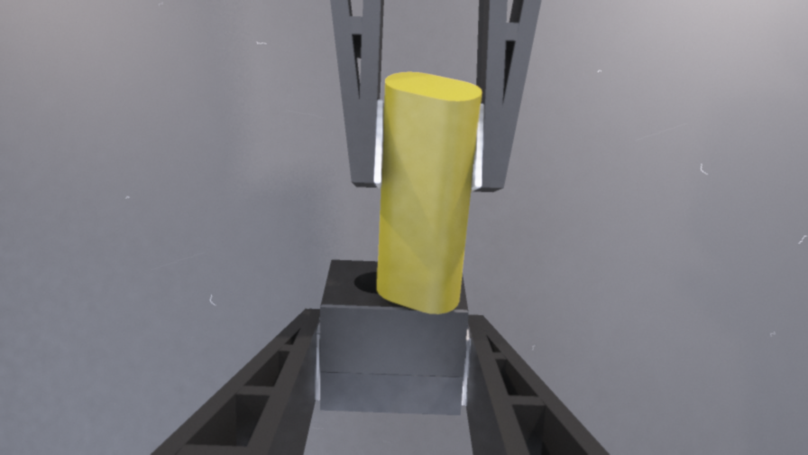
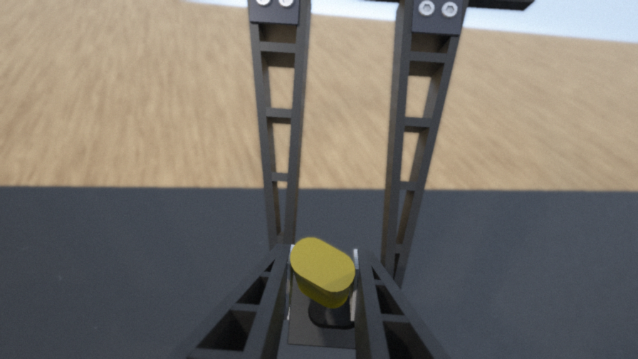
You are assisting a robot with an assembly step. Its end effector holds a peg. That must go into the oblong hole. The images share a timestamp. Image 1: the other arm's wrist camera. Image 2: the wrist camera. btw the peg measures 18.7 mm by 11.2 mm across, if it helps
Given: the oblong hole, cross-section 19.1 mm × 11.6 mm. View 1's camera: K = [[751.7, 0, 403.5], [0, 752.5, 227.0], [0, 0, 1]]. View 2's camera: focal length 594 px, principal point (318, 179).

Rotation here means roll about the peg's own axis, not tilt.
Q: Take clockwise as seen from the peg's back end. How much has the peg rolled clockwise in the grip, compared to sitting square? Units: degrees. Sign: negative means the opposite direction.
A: 26
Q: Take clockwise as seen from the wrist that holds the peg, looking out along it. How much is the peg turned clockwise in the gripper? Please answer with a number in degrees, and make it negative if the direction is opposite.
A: 26
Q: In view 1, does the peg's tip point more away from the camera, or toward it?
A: Away
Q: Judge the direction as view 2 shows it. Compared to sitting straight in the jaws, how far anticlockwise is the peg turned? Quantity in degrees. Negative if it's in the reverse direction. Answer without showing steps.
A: -26
